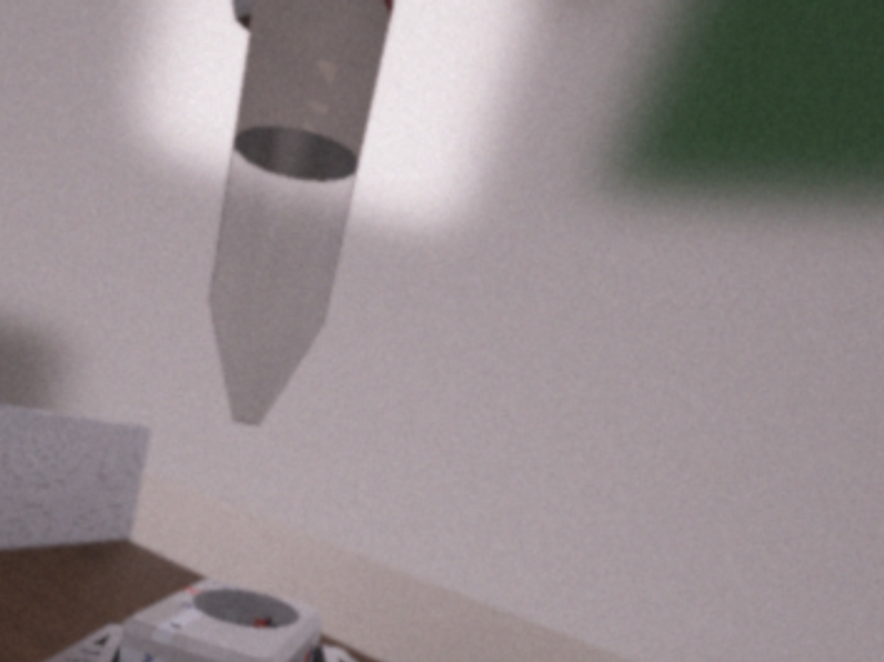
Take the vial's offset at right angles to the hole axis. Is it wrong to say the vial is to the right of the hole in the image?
Yes
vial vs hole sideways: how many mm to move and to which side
7.0 mm, right
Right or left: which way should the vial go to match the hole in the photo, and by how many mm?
Right, 7.0 mm
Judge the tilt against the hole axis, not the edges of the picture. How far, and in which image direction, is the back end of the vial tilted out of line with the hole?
2° to the right
